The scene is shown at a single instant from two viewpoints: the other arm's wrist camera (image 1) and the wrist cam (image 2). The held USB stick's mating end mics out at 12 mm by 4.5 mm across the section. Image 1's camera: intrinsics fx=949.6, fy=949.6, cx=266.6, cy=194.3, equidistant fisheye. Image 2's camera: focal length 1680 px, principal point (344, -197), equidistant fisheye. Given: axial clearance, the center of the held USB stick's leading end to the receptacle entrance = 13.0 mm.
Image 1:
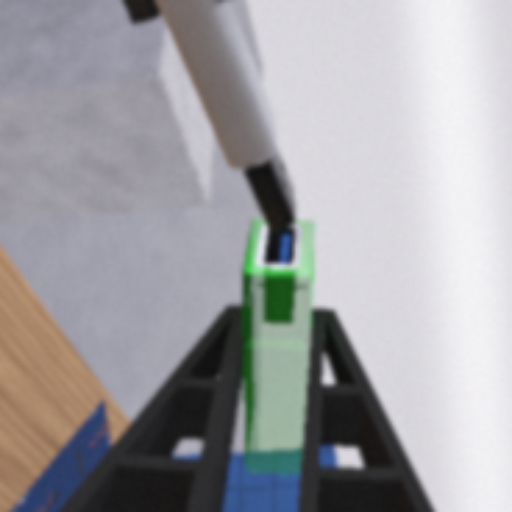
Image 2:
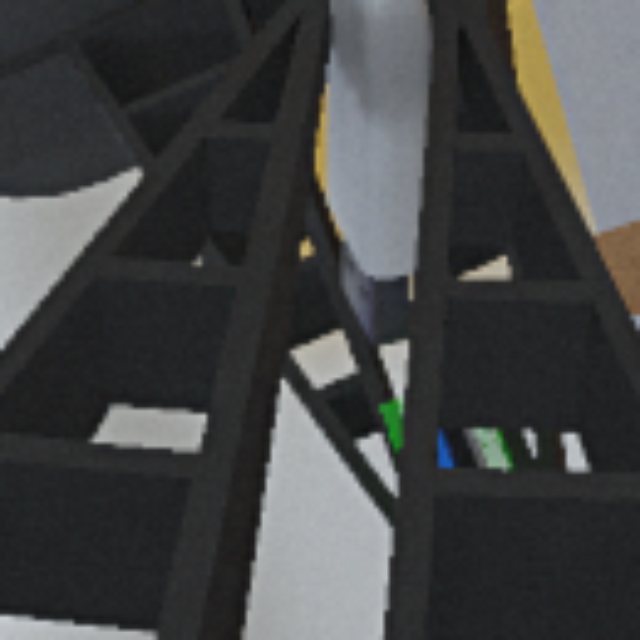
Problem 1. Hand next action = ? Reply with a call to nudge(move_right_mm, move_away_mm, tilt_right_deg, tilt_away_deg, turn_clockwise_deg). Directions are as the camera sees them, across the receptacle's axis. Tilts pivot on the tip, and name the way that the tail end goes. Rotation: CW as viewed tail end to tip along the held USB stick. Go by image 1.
nudge(-0.4, 11.1, 21, -1, 5)
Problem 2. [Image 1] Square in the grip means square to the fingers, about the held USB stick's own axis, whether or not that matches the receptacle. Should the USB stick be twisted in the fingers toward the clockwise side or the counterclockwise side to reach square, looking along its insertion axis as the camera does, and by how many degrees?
the clockwise side, 22 degrees
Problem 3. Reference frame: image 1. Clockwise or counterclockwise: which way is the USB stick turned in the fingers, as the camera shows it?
counterclockwise
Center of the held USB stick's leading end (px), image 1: (282, 210)
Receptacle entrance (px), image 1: (280, 245)
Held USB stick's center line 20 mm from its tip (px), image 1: (234, 97)
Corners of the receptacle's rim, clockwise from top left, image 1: (267, 226), (297, 227), (293, 265), (262, 264)
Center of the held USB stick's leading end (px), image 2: (375, 312)
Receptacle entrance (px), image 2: (444, 440)
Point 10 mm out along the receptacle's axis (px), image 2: (416, 389)
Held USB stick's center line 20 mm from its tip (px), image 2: (376, 175)
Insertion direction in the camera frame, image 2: [0.35, 0.81, 0.47]
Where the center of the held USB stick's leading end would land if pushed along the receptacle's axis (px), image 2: (411, 379)
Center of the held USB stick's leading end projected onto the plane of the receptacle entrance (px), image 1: (282, 280)
